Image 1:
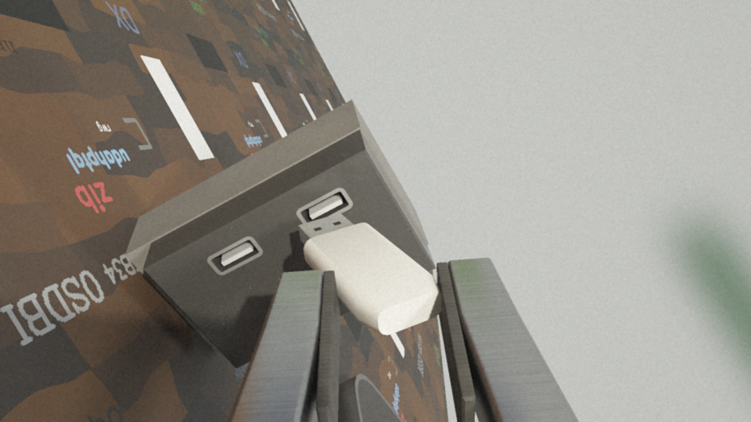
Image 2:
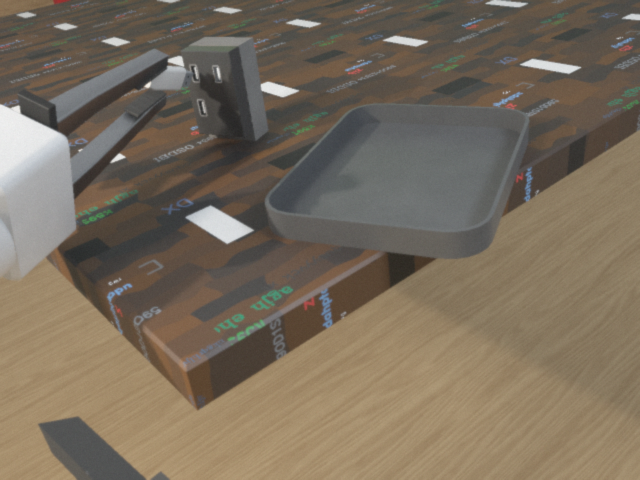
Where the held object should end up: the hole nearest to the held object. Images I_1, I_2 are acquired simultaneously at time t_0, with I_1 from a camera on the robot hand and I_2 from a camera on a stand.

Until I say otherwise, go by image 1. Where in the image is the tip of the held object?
[320, 226]

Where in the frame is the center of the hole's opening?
[324, 208]

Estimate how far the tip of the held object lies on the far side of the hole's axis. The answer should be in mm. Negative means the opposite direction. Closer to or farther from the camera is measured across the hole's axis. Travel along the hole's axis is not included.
1

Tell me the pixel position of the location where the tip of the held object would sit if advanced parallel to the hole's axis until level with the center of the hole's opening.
[318, 211]

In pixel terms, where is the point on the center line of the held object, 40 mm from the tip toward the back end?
[389, 292]

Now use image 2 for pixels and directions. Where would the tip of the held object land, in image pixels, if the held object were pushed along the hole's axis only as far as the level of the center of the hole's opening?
[195, 75]

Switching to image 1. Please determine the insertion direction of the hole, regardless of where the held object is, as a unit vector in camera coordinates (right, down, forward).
[-0.14, -0.50, 0.86]

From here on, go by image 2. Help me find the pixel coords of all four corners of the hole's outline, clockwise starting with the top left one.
[190, 65], [195, 65], [199, 81], [193, 81]

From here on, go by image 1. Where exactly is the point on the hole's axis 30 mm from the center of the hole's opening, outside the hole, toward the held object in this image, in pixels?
[333, 272]

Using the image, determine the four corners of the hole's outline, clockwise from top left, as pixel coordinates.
[299, 212], [340, 190], [349, 204], [309, 226]

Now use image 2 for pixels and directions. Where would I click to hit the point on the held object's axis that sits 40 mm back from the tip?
[156, 77]

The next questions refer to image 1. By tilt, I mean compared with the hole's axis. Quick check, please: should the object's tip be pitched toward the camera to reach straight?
Yes

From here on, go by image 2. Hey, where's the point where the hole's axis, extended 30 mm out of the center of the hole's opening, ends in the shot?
[172, 86]

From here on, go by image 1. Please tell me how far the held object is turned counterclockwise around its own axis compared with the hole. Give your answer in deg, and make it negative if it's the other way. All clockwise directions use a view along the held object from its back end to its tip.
-23

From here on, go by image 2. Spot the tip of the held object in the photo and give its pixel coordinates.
[189, 79]

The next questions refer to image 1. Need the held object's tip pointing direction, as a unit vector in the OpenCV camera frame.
[-0.43, -0.32, 0.84]

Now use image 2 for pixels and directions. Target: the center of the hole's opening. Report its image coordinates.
[194, 73]
